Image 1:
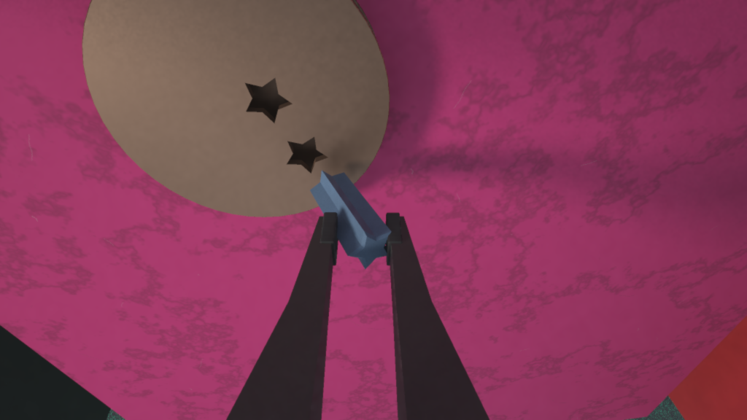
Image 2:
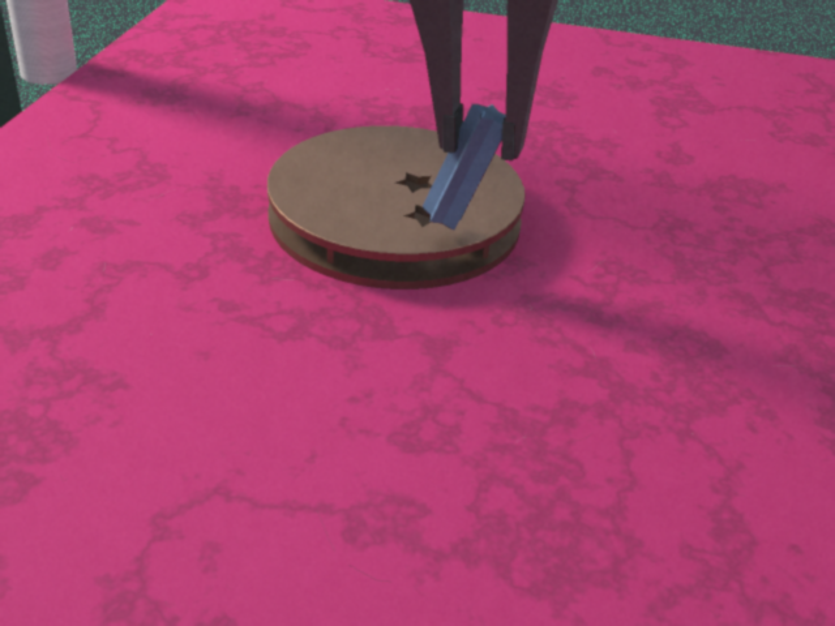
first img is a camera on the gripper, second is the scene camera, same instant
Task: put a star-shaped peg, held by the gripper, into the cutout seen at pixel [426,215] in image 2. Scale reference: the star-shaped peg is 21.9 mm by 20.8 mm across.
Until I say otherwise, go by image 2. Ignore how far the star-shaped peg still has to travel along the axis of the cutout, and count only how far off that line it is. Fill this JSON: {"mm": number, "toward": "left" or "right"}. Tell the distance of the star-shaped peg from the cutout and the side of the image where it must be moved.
{"mm": 8, "toward": "left"}
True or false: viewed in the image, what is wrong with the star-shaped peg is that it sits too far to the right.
True
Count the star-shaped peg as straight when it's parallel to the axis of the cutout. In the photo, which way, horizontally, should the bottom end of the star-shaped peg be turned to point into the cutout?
Right
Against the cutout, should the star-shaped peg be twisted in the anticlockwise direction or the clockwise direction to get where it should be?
anticlockwise
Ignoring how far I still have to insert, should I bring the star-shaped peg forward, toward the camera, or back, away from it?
I should bring it back.
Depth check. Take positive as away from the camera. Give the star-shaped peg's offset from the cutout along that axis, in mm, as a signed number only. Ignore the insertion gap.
-17
